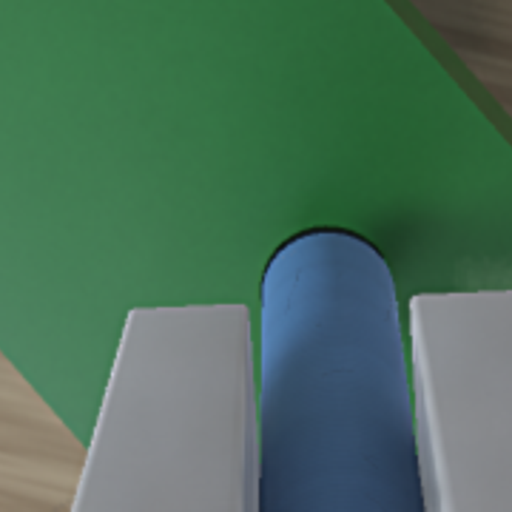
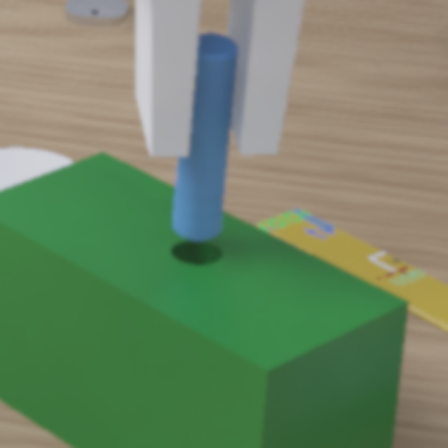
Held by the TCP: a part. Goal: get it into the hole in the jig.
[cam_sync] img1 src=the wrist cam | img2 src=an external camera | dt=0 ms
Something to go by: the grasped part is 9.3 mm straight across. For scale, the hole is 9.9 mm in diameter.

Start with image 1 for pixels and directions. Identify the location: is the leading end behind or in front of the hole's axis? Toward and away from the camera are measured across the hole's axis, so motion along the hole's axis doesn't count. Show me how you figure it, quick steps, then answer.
Image 1: leading end at x=328, y=290, hole at x=327, y=291
Image 2: leading end at x=196, y=228, hole at x=196, y=252
Let g be the gap along the axis, d the offset away from image 1's camera, and s the offset to the right in image 1
s ≈ 0.1 mm
In image 1 it looks -0.1 mm out along the axis: 0.29 g + 0.96 d = -0.1
In image 2 it looks 4.7 mm out along the axis: 0.88 g - 0.46 d + 0.11 s = 4.7
Solving: g = 4.6 mm, d = -1.5 mm
=> in front
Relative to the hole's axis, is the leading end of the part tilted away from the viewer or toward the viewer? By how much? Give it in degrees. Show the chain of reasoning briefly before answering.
Leading end at x=328, y=290
20 mm back along its center line: x=336, y=434
If it were straight, that would be at x=338, y=386
The difference has a component of 48.5 px away from the viewer
At about 16.2 px/mm, that's 48.5 / 16.2 = 3.0 mm
Its back end leans asin(3.0 / 20) = 9° that way, so its leading end points toward the viewer
=> 9° toward
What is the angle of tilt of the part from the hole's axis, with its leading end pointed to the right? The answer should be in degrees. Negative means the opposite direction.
+1
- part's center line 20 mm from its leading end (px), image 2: x=204, y=142
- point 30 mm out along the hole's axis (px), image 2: x=206, y=111
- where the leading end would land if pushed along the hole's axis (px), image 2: x=195, y=249
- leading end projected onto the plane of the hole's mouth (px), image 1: x=326, y=272
